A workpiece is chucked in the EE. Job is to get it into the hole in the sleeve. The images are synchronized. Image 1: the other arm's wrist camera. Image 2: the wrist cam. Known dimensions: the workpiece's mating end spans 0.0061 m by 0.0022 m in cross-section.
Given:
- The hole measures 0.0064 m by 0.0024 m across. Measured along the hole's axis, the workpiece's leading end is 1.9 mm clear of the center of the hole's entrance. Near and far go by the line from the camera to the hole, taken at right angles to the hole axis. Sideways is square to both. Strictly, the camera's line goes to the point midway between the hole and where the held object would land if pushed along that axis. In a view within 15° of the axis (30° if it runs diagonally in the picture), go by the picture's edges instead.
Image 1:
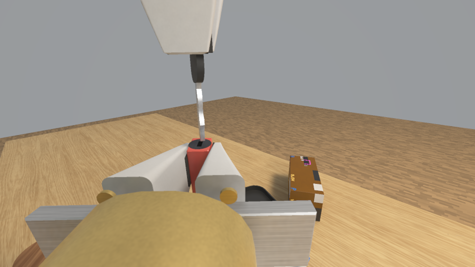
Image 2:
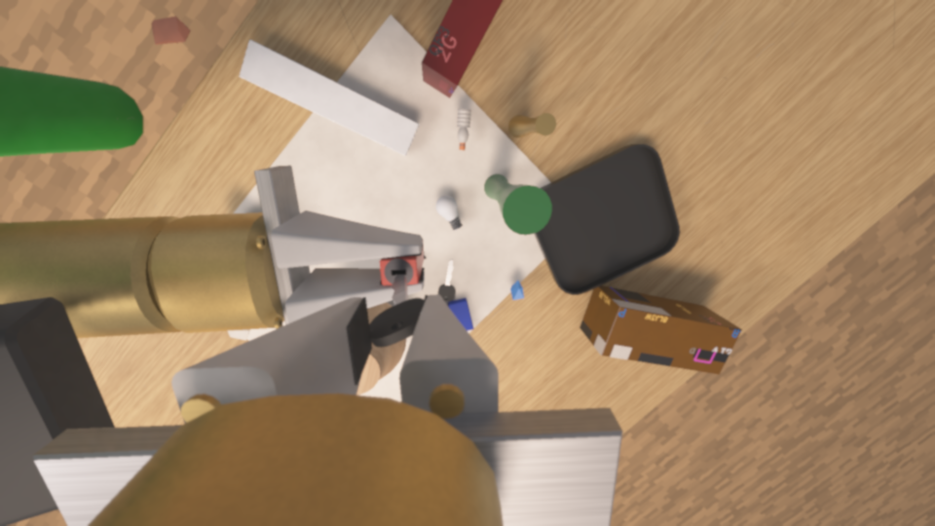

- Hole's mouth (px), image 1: (199, 143)
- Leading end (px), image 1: (202, 140)
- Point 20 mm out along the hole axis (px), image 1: (196, 107)
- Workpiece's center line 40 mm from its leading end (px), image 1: (196, 59)
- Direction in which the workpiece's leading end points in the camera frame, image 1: [0.02, 0.96, 0.27]
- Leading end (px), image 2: (398, 277)
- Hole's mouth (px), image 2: (398, 272)
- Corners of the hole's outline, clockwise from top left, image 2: (390, 269), (406, 269), (406, 274), (391, 275)
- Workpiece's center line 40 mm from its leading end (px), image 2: (399, 322)
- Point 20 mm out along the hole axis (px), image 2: (390, 291)
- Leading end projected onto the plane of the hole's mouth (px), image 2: (399, 276)
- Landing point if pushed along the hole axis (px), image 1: (202, 143)

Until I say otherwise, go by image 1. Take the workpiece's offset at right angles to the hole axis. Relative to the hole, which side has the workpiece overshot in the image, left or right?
Right

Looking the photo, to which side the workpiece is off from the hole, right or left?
Right

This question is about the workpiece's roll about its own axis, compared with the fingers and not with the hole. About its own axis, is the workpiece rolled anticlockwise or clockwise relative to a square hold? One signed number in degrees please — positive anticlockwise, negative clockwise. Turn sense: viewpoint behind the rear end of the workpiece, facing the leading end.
21

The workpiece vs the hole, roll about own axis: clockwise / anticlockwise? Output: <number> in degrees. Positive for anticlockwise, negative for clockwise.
21

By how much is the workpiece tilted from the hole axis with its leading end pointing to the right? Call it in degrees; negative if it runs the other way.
-1

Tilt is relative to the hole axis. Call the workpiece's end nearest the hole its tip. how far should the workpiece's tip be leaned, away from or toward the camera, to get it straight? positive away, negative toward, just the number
+8°

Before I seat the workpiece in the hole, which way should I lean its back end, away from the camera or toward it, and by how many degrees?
Toward the camera, by 8 degrees.
